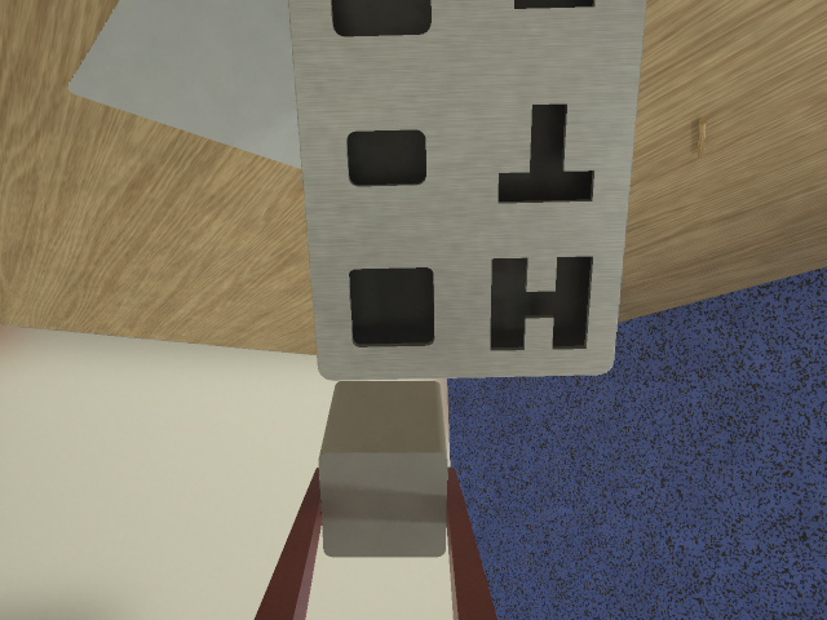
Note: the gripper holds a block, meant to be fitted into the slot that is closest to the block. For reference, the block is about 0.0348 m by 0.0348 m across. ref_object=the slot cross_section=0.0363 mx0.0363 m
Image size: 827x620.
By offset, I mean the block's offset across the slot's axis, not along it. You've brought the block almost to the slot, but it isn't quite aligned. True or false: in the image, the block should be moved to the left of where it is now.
True
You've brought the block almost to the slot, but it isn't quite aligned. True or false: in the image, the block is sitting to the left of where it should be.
False
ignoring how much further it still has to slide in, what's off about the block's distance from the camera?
it's too far
